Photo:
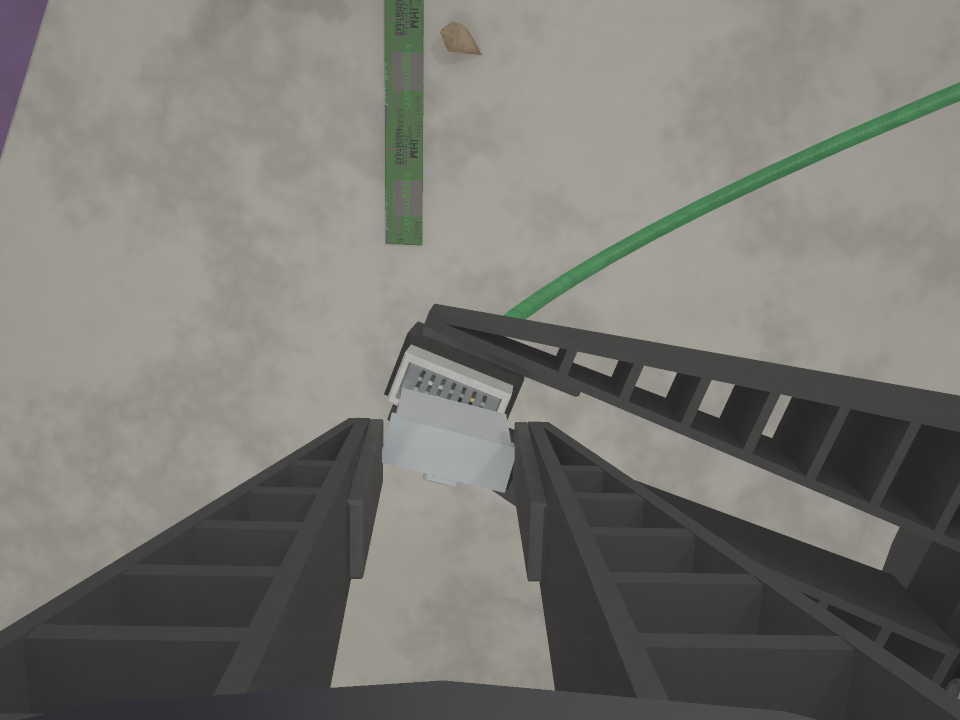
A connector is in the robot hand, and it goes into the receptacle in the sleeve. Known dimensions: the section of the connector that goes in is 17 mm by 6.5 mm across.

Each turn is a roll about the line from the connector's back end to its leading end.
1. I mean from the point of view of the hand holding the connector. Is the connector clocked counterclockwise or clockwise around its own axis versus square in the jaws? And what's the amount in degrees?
Clockwise, 13.5°
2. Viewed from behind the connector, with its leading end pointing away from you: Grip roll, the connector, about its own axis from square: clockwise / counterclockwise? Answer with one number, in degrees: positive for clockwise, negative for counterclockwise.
13.5
